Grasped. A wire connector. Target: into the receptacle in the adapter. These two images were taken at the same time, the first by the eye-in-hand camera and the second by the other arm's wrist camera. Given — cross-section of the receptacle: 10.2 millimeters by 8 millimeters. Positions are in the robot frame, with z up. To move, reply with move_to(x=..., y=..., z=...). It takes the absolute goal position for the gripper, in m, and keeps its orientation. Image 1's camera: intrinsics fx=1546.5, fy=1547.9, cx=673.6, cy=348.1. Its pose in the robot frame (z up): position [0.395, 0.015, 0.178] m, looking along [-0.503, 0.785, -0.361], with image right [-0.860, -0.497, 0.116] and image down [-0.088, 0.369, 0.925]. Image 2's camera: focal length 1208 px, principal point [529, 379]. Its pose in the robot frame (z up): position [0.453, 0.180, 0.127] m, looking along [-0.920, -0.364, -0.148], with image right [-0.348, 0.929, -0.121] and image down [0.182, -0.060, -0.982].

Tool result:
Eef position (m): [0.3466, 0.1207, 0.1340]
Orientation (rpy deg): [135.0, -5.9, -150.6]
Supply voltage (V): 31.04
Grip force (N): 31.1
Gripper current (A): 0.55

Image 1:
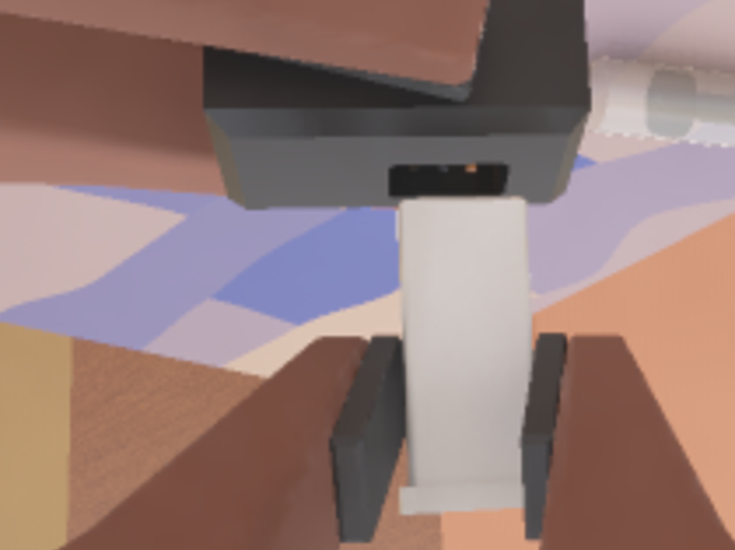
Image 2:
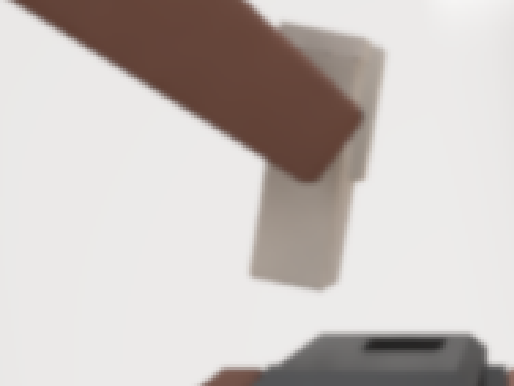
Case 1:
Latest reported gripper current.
0.55 A
